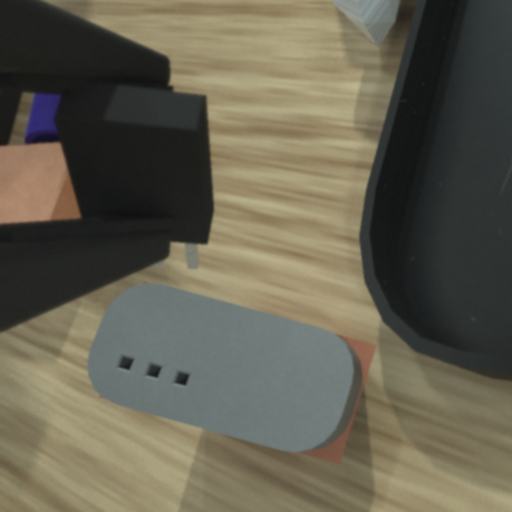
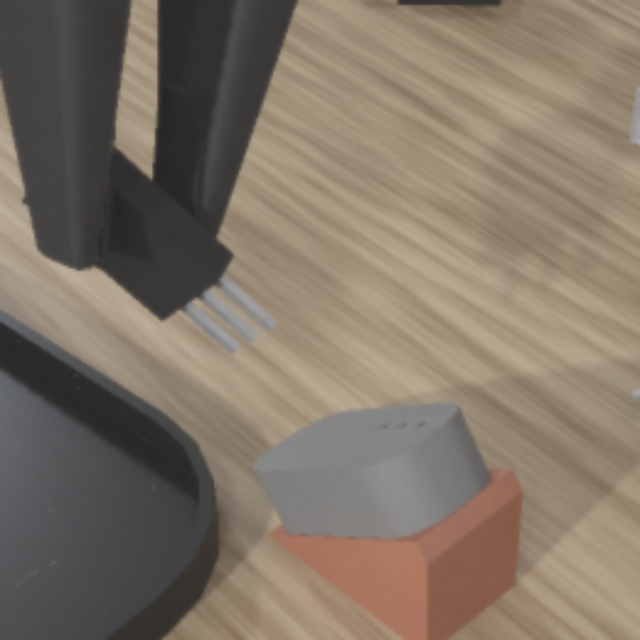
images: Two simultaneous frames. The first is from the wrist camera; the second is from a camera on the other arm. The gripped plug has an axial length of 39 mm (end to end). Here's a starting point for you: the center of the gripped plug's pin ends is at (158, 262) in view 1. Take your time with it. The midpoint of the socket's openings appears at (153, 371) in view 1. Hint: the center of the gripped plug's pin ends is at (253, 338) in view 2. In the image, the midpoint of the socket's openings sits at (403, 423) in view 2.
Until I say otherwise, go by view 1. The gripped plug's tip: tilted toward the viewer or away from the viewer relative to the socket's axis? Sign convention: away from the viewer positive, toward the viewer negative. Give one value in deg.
+4

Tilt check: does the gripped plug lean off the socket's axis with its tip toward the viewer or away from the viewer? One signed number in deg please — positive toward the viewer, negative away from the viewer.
-4

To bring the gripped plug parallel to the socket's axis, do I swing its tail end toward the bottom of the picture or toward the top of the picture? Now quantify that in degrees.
22° down

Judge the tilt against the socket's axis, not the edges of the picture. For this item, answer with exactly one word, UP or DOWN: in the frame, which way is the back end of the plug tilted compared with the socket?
UP

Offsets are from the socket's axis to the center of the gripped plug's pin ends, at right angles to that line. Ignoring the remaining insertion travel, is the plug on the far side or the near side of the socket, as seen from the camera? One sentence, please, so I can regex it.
It is on the near side.

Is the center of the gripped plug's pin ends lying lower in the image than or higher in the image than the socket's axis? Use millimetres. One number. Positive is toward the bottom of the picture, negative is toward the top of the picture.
-16

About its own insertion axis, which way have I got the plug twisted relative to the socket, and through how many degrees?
Counterclockwise, through 14 degrees.
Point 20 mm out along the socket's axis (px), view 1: (109, 362)
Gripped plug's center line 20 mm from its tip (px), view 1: (146, 190)
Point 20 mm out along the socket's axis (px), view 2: (351, 313)
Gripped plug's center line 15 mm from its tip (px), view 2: (180, 273)
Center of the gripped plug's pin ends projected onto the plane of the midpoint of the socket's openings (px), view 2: (322, 474)
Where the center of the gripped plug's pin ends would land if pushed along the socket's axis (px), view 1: (203, 286)

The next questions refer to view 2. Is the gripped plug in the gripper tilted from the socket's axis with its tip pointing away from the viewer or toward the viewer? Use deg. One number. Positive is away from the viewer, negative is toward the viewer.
+7

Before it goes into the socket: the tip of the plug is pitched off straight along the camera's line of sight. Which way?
Away from the lens

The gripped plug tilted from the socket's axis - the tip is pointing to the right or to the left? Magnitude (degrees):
21° right

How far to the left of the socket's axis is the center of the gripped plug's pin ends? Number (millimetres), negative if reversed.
+15

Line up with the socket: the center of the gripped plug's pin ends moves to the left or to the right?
Right
